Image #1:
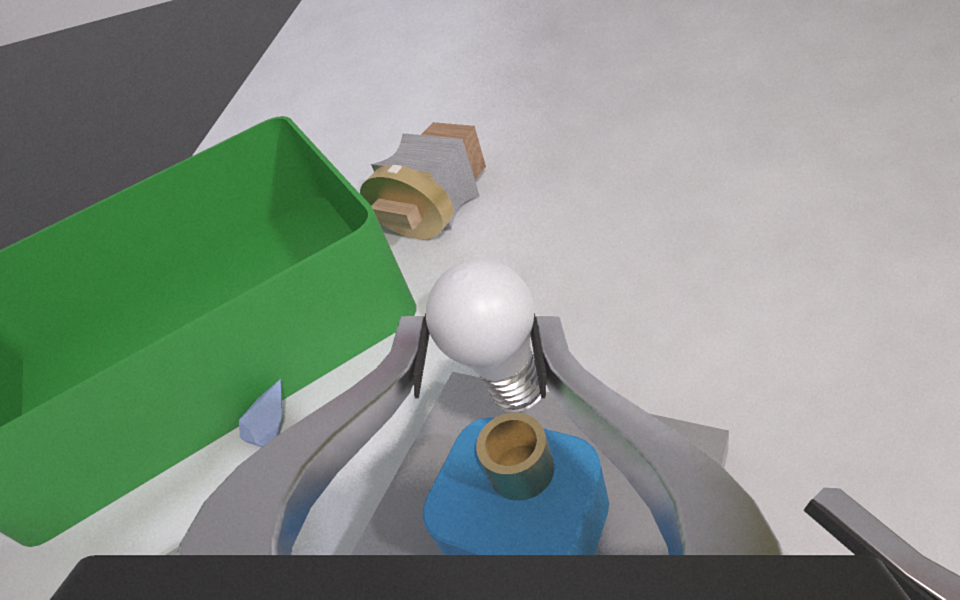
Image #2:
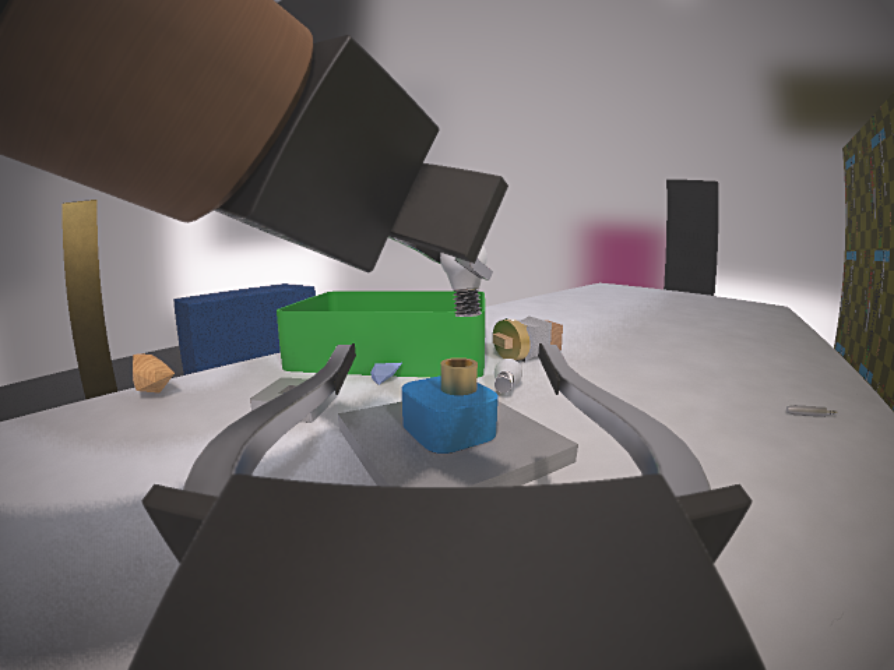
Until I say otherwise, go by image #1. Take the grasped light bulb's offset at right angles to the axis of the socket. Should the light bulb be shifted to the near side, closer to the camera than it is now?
No
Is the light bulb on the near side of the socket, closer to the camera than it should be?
Yes
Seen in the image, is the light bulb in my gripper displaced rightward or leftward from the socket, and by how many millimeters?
Rightward, 7 mm
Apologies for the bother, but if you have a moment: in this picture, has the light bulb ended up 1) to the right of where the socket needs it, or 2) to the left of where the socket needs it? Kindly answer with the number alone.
1
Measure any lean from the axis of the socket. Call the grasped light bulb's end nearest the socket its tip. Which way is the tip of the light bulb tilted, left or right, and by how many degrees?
Right, 5.5 degrees
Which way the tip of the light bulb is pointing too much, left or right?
It points too much to the right.
